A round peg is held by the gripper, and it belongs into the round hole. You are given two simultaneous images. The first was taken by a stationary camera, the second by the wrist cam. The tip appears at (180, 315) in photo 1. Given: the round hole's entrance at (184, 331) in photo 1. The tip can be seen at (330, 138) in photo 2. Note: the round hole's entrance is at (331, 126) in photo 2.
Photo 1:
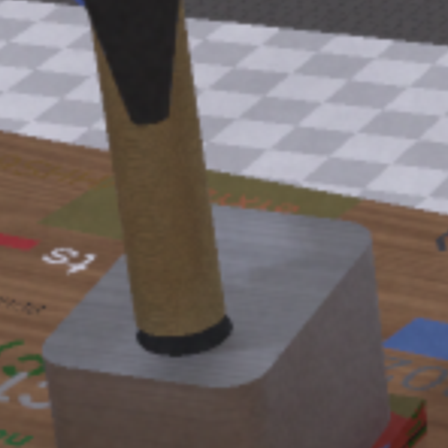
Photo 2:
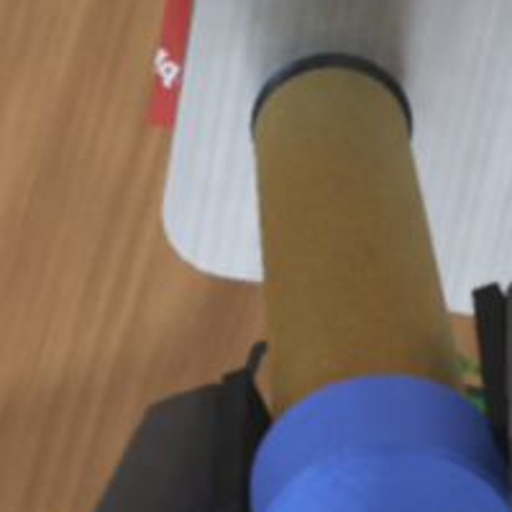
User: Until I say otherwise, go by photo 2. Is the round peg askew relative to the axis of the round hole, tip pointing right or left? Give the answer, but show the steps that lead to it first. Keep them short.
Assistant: Tip at (330, 138)
50 mm back along its center line: (374, 440)
If it were straight, that would be at (333, 456)
The difference has a component of 40.3 px right
At about 13.96 px/mm, that's 40.3 / 13.96 = 2.9 mm
Its rear end leans asin(2.9 / 50) = 3° that way, so its tip points left
So: left

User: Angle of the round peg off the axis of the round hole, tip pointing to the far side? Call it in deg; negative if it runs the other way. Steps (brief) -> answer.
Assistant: Tip at (330, 138)
50 mm back along its center line: (374, 440)
If it were straight, that would be at (333, 456)
The difference has a component of 14.9 px to the near side
At about 11.48 px/mm, that's 14.9 / 11.48 = 1.3 mm
Its rear end leans asin(1.3 / 50) = 1° that way, so its tip points to the far side
So: +1
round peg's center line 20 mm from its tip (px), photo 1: (163, 200)
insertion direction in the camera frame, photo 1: [0.07, 0.86, 0.51]
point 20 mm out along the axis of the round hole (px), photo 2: (332, 232)
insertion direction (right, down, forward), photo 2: [0.05, -0.45, 0.89]
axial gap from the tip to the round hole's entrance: 3.0 mm
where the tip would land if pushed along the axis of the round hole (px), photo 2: (330, 124)
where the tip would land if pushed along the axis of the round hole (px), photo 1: (182, 331)
